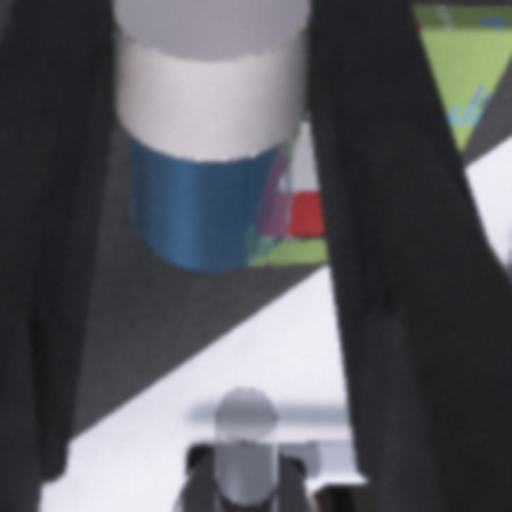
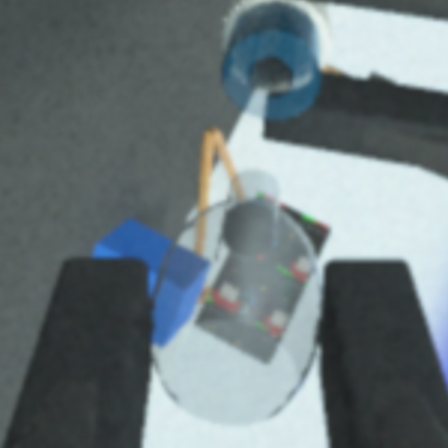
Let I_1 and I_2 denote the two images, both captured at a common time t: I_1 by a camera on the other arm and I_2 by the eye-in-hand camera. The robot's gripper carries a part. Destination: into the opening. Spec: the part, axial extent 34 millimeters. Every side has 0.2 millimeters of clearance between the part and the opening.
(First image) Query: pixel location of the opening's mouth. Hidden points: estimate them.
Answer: [211, 210]
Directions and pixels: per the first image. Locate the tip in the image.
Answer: [246, 414]
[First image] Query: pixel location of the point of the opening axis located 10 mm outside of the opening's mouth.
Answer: [211, 288]
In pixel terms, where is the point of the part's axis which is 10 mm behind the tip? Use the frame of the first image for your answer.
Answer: [246, 483]
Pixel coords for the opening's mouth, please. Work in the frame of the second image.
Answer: [270, 77]
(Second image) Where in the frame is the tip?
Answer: [254, 188]
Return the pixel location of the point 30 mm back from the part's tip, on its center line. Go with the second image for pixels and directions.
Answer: [231, 346]
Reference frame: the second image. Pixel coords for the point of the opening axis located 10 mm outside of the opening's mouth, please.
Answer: [266, 105]
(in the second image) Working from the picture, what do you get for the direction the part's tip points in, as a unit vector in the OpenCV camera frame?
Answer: [0.10, -0.40, 0.91]
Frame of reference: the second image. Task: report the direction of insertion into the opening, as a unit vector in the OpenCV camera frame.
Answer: [0.09, -0.40, 0.91]
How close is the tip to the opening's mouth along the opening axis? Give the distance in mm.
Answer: 27 mm
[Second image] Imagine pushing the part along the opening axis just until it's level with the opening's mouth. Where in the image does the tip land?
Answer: [267, 97]
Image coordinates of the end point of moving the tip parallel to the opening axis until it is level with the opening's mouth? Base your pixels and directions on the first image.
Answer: [248, 208]
